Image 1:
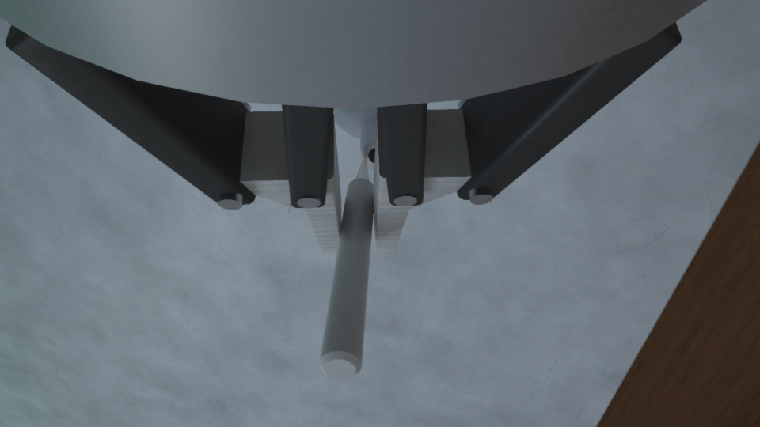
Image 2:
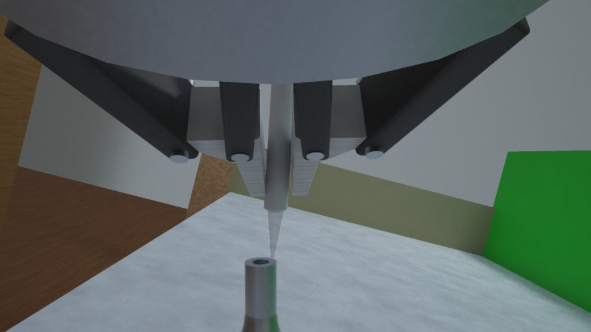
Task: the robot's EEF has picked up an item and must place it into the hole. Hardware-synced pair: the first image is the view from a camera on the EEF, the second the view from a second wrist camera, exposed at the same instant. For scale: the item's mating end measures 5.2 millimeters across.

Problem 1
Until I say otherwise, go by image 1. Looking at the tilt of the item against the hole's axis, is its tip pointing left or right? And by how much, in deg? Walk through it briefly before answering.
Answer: Tip at (364, 160)
50 mm back along its center line: (351, 267)
If it were straight, that would be at (365, 267)
The difference has a component of 13.4 px left
At about 4.35 px/mm, that's 13.4 / 4.35 = 3.1 mm
Its tail end leans asin(3.1 / 50) = 4° that way, so its tip points right
Answer: Right, 4°

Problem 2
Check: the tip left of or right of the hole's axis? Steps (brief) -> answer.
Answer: Tip at (364, 160), hole at (377, 155)
Gap along the axis ≈ 1.1 mm
Pushed straight in, it lands at (364, 158)
Its miss has a component of 12.8 px left
Scale that way ≈ 3.19 px/mm
Offset = 12.8 / 3.19 = 4.0 mm
Answer: Left

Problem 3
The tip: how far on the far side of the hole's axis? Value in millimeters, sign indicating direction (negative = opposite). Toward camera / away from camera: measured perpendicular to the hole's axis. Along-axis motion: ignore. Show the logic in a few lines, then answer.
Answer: Image 1: tip at (364, 160), hole at (377, 155)
Image 2: tip at (272, 257), hole at (260, 261)
Let g be the gap along the axis, d the offset away from image 1's camera, and s the offset to the right in image 1
s ≈ -4.0 mm
In image 1 it looks 1.2 mm out along the axis: 0.48 g + 0.87 d + 0.02 s = 1.2
In image 2 it looks 1.3 mm out along the axis: 0.95 g + 0.3 d + 0.01 s = 1.3
Solving: g = 1.1 mm, d = 0.8 mm
Answer: 0.8

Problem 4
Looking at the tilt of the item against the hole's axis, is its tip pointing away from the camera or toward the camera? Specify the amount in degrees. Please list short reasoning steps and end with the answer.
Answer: Tip at (364, 160)
50 mm back along its center line: (351, 267)
If it were straight, that would be at (365, 267)
The difference has a component of 0.3 px toward the camera
At about 3.26 px/mm, that's 0.3 / 3.26 = 0.1 mm
Its tail end leans asin(0.1 / 50) = 0° that way
Answer: 0°
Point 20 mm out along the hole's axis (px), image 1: (379, 190)
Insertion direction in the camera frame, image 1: [-0.03, -0.58, 0.81]
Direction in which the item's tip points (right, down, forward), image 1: [0.03, -0.58, 0.81]
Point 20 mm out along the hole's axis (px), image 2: (260, 203)
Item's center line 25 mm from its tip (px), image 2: (277, 185)
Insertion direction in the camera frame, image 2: [0.00, 1.00, 0.06]
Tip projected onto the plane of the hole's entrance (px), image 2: (272, 260)
